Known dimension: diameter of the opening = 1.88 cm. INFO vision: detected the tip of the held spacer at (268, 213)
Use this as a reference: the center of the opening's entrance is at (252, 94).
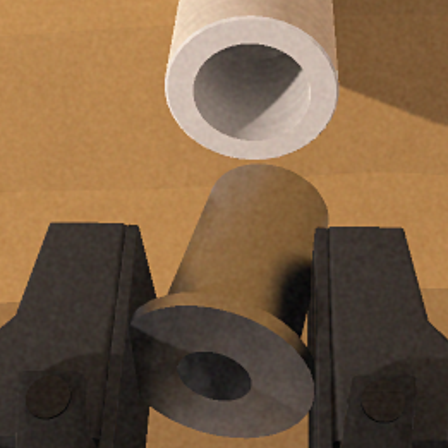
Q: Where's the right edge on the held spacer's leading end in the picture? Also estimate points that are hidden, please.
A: (328, 223)

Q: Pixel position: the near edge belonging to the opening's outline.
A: (253, 43)

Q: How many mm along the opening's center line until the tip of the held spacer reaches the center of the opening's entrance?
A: 23.3 mm

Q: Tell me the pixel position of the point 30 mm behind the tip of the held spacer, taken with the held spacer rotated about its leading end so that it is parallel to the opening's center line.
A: (264, 390)

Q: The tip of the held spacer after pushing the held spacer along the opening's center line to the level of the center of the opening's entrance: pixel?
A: (270, 114)

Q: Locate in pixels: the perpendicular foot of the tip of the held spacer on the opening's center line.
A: (247, 193)

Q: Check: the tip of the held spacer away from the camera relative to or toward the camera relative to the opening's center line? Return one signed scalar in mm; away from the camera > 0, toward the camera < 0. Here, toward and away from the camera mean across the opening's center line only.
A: 3.8

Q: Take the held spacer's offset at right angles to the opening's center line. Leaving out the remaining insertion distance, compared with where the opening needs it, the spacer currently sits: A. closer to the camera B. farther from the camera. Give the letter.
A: B

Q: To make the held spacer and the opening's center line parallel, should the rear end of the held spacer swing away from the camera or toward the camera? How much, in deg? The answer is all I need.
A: away, 3°

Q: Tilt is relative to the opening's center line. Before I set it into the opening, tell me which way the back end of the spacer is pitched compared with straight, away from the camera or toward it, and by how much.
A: Toward the camera by 3°
